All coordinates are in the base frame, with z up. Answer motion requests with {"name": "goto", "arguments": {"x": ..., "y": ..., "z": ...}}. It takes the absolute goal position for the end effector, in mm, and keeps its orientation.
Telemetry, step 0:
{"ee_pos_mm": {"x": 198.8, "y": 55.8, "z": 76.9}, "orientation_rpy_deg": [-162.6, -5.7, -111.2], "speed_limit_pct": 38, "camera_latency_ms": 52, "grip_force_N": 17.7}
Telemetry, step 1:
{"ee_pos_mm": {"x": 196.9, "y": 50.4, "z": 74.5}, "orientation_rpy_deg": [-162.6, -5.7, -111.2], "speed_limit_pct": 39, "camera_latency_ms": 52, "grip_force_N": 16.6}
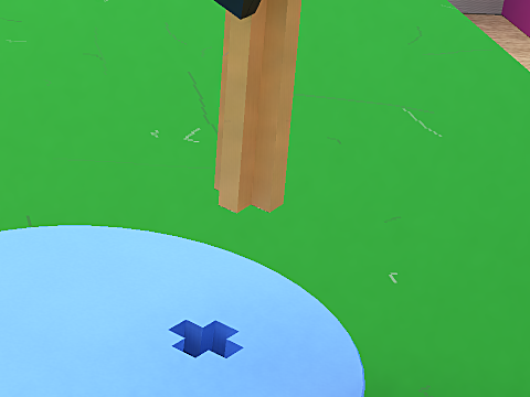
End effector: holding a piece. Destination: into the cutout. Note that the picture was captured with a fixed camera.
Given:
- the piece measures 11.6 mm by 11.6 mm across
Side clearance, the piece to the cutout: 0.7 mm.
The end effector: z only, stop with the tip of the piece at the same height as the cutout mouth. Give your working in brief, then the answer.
Now at {"x": 196.9, "y": 50.4, "z": 74.5}
Move by {"x": 0.0, "y": 0.0, "z": -29.7}
x: 196.9 + 0.0 = 196.9
y: 50.4 + 0.0 = 50.4
z: 74.5 - 29.7 = 44.8
Answer: {"name": "goto", "arguments": {"x": 196.9, "y": 50.4, "z": 44.8}}
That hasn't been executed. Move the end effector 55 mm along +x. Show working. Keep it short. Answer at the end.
Now at {"x": 196.9, "y": 50.4, "z": 74.5}
Move by {"x": 55.0, "y": 0.0, "z": 0.0}
x: 196.9 + 55.0 = 251.9
y: 50.4 + 0.0 = 50.4
z: 74.5 + 0.0 = 74.5
Answer: {"name": "goto", "arguments": {"x": 251.9, "y": 50.4, "z": 74.5}}
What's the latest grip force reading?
16.6 N
